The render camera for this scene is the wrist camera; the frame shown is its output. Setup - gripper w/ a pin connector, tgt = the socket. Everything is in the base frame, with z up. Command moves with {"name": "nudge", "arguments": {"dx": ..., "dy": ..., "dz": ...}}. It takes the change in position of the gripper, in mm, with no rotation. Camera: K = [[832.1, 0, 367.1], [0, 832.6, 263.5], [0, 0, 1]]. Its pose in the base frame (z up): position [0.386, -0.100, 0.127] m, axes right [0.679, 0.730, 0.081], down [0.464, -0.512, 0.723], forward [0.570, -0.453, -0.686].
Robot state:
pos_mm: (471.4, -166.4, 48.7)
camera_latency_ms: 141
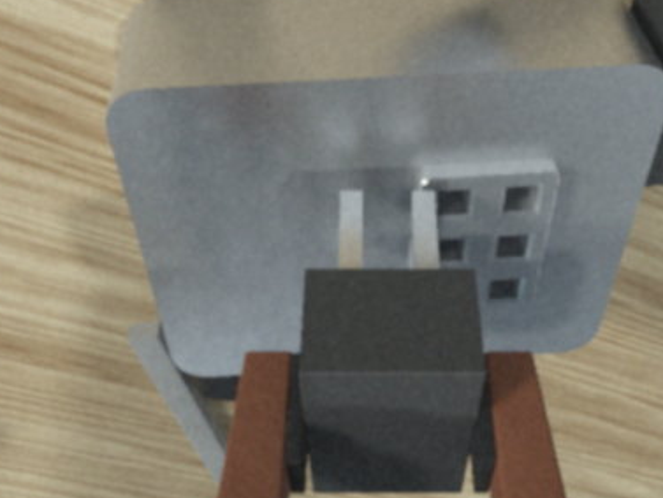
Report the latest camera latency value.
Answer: 141 ms
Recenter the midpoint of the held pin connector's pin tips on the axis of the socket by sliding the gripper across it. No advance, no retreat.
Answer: {"name": "nudge", "arguments": {"dx": 15.7, "dy": 10.1, "dz": 0.0}}
